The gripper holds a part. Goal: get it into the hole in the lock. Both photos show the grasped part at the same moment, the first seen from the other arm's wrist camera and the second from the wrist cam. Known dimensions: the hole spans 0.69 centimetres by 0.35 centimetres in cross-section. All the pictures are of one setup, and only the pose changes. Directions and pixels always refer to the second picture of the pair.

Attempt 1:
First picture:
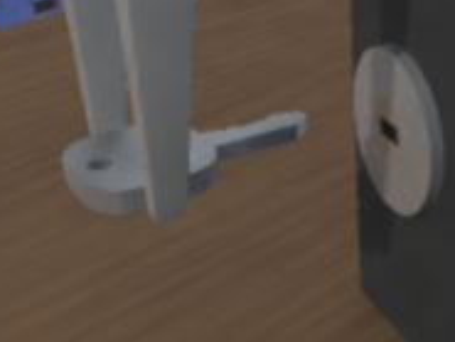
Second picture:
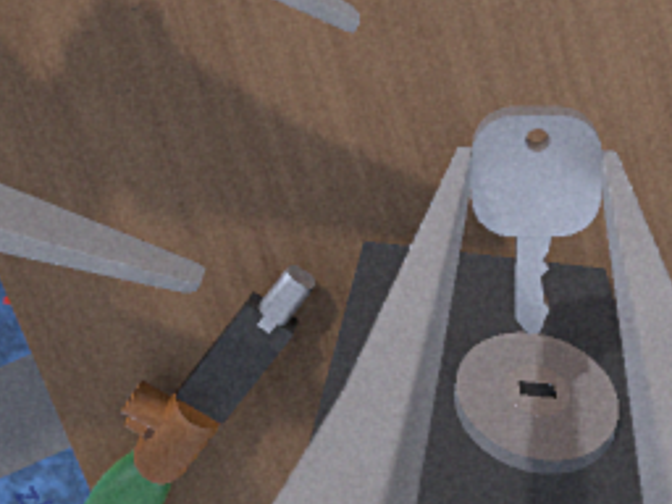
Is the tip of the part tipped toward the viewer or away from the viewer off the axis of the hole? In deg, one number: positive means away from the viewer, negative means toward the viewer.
2

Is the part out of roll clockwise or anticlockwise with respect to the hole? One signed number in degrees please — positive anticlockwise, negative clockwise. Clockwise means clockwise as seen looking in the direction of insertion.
-1

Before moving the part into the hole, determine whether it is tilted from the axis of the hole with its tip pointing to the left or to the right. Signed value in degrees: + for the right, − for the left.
8

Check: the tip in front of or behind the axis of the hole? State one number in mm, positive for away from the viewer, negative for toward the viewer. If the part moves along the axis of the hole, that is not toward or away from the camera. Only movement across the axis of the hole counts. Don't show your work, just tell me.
-7.7

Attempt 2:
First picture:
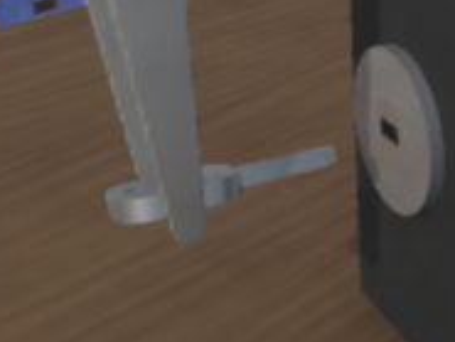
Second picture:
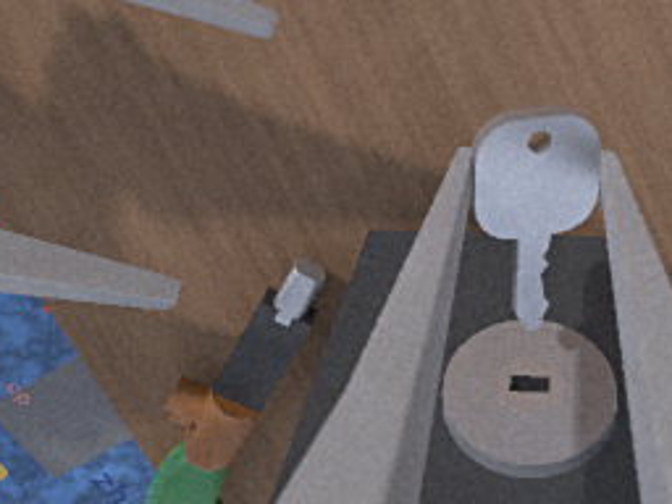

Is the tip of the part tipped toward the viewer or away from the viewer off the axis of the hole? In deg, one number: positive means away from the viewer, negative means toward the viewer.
-2

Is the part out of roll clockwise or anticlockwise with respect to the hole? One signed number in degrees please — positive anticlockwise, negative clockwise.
18

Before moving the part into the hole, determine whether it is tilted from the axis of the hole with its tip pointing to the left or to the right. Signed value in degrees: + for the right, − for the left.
0

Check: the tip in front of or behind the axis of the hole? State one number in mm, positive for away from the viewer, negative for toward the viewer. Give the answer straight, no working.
2.1

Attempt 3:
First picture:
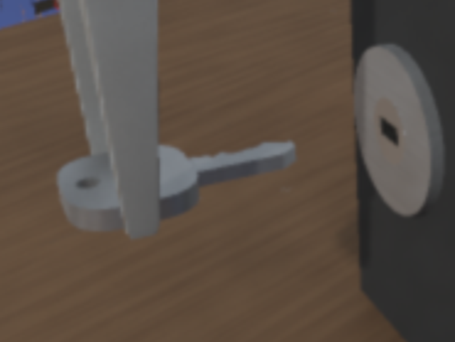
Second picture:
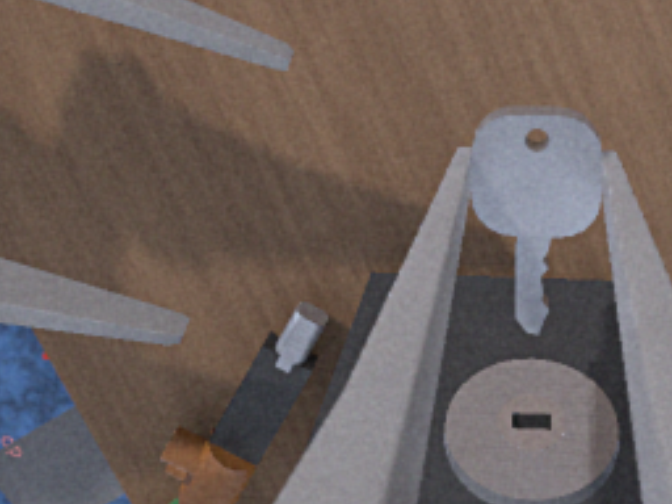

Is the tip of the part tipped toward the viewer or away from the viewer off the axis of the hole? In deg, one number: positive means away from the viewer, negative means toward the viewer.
0

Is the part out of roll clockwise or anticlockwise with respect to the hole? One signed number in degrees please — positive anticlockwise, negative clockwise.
0

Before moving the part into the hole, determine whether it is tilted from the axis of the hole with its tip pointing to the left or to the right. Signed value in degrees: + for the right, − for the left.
0

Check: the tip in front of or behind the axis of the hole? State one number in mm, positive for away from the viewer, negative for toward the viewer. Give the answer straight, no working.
0.0

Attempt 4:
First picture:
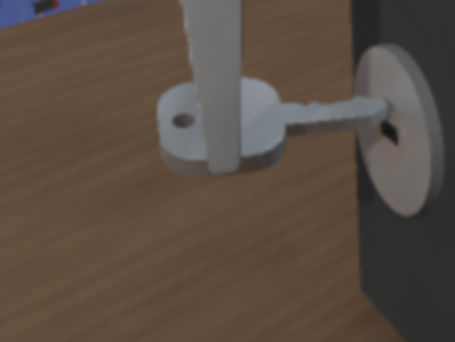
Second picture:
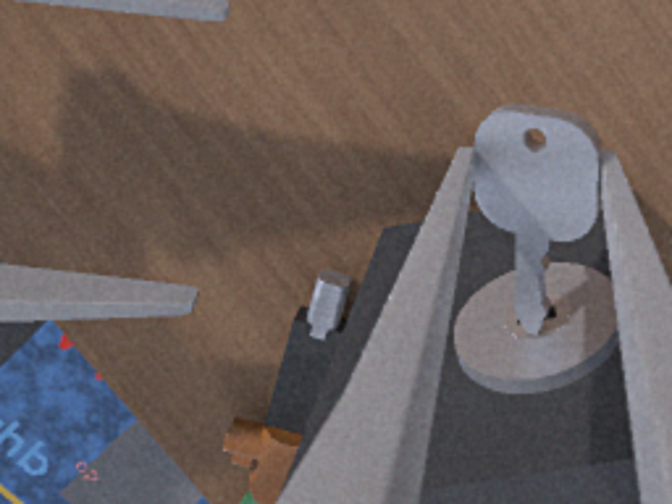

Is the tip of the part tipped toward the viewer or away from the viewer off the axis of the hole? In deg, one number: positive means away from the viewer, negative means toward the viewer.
2

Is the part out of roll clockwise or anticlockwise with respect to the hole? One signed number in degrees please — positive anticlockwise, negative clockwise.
-17

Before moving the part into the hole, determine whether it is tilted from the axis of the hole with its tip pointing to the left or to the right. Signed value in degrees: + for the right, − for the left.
-12

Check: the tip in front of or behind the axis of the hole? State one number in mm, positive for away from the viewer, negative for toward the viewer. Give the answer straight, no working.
-4.4
